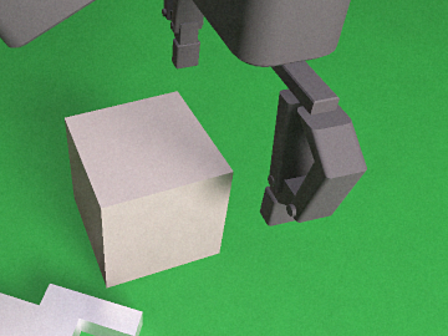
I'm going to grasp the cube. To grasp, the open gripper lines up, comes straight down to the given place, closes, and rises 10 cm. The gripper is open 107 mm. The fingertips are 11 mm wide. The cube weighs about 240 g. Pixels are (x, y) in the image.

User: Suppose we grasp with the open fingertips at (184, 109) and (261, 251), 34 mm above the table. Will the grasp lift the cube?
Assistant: No.
